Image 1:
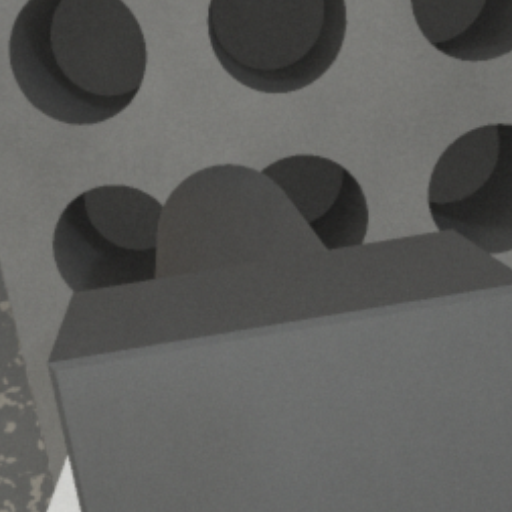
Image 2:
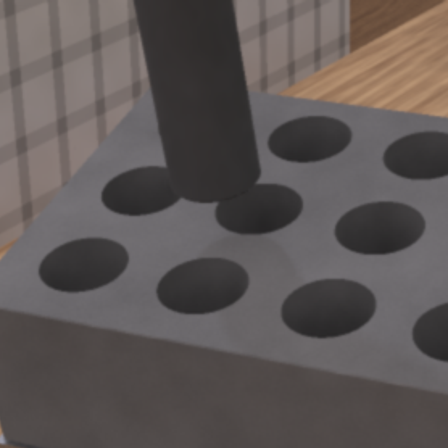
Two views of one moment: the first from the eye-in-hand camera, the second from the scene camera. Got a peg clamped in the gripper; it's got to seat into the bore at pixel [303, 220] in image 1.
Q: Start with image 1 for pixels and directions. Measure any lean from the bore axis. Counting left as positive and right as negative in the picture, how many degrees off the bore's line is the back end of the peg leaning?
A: -3.2°

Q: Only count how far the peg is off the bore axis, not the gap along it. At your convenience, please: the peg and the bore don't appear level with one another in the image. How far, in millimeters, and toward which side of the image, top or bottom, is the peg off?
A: Toward the top, 1.6 mm

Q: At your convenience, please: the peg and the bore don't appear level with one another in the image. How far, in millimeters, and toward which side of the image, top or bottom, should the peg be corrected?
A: Toward the bottom, 1.6 mm

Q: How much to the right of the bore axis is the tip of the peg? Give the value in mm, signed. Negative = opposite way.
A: -15.2

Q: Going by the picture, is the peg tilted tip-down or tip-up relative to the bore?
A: tip-down

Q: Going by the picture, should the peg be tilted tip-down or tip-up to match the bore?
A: tip-up
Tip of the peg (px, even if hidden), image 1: [227, 234]
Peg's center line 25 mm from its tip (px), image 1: [236, 262]
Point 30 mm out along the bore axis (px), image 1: [314, 259]
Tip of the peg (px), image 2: [216, 181]
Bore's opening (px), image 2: [258, 208]
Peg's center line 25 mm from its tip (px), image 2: [201, 101]
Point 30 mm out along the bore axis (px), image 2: [245, 120]
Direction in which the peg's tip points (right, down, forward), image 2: [0.12, 0.79, 0.60]
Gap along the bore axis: 18.6 mm
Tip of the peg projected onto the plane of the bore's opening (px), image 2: [225, 235]
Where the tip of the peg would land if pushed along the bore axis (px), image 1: [227, 212]

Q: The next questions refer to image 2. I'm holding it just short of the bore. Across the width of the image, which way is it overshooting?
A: To the left.

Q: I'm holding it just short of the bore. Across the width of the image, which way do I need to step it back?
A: To the right.
